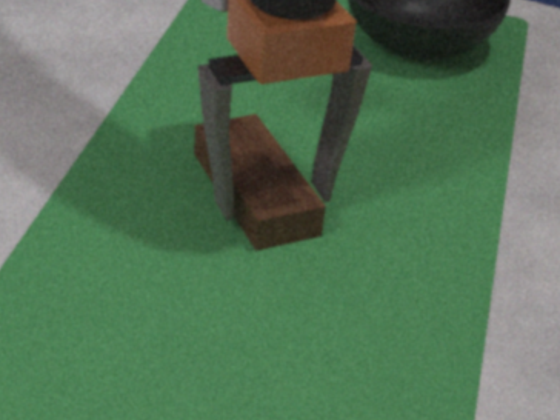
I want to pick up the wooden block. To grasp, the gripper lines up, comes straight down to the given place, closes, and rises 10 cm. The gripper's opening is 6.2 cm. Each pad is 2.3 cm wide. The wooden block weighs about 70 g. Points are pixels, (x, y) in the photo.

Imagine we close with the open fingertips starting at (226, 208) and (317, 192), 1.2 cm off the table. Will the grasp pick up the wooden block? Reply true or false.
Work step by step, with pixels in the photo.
Way in: clear.
The fingers overlap it by 1.2 cm from their tips.
Width at the pads: 4.4 cm
Once gripped, the pads press on it head-on.
Weight: about 70 g
Center of mass: (256, 178), 2.4 cm horizontally from the middle of where it's gripped
The pads can hold that.
Answer: true
